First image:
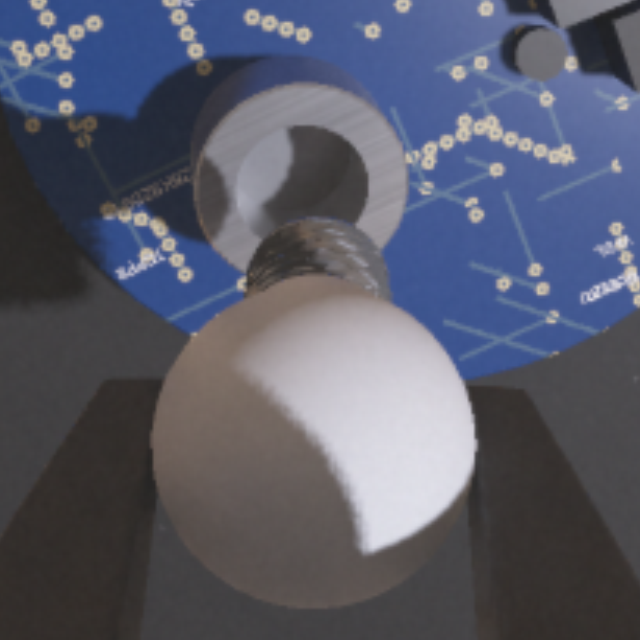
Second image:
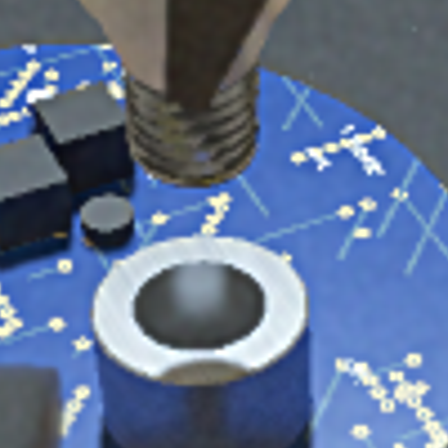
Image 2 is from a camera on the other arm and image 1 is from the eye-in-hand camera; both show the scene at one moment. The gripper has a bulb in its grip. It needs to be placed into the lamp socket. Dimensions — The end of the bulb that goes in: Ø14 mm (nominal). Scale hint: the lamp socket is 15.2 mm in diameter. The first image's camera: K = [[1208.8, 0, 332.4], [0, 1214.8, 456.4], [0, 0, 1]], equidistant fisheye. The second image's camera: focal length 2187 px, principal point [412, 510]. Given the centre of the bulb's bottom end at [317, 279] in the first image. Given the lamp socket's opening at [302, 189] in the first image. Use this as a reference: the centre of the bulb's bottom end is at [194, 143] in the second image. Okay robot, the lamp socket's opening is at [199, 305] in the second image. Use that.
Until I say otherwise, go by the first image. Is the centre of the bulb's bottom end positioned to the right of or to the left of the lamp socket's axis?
left

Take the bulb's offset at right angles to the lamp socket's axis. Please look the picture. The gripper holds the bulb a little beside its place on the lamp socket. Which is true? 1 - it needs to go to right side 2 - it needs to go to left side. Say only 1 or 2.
1

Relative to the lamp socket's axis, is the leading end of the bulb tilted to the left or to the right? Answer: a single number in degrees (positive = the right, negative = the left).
+8

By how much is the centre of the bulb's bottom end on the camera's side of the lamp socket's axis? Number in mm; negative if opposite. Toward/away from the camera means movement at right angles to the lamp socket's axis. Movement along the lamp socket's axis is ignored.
-0.5
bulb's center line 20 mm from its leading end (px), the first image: [315, 383]
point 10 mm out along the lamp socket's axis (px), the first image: [313, 219]
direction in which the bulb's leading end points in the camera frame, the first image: [0.00, -0.55, 0.84]
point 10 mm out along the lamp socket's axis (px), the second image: [193, 238]
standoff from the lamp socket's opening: 24.1 mm
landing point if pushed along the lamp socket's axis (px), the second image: [208, 313]
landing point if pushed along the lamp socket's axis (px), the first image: [291, 197]

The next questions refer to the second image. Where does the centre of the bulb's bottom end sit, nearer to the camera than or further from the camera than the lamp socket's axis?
nearer
